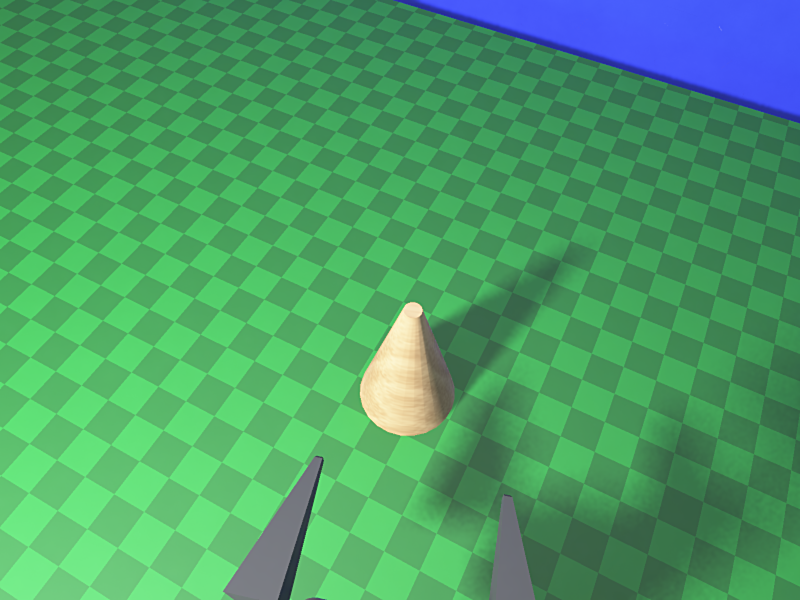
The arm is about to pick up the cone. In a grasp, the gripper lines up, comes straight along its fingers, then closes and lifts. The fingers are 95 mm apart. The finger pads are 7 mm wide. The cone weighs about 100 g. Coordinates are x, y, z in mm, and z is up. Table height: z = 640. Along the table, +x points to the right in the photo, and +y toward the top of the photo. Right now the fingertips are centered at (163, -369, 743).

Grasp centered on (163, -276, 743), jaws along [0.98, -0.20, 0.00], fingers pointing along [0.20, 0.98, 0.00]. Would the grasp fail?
Yes.
